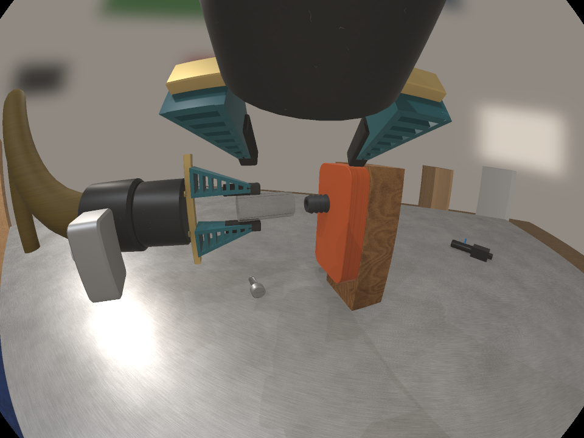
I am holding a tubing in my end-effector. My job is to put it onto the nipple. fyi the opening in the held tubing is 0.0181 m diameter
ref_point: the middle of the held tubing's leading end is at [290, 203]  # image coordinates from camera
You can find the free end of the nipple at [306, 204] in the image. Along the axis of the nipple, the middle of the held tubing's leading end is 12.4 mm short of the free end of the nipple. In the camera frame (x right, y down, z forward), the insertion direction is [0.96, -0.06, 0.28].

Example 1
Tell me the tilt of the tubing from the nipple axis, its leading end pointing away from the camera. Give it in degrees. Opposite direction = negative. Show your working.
If it were straight, the tubing would be seen about 73° from end-on
It's seen about 70° from end-on
Its rear end leans 73 - 70 = 3° towards the camera, so its leading end points away from the camera
Answer: 3
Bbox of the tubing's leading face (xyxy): [286, 191, 295, 216]
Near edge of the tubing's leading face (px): [295, 203]
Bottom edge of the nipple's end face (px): [306, 211]
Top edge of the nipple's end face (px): [306, 196]
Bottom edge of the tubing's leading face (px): [291, 216]
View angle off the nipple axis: 69 degrees
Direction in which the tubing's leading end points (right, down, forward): [0.94, -0.11, 0.33]
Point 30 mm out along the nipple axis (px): [274, 206]
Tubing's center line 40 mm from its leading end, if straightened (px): [247, 205]
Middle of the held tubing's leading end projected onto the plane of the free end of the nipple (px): [303, 203]
